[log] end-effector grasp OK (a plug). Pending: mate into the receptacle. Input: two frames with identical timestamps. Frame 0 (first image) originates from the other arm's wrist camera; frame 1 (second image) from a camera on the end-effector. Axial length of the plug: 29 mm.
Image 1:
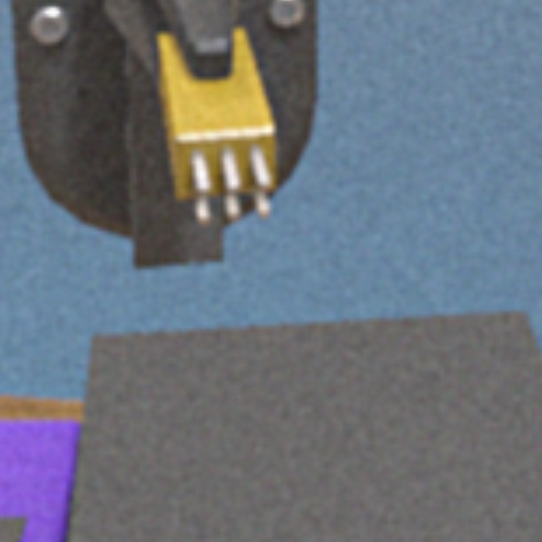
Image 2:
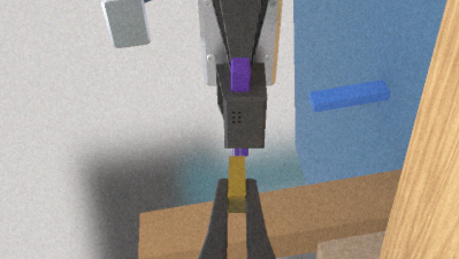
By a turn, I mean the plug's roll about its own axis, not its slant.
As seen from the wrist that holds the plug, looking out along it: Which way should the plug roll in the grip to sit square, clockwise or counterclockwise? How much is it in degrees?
0°
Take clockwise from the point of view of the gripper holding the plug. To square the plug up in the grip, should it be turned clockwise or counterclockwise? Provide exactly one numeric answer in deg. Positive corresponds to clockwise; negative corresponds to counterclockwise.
0
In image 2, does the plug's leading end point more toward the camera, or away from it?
Away
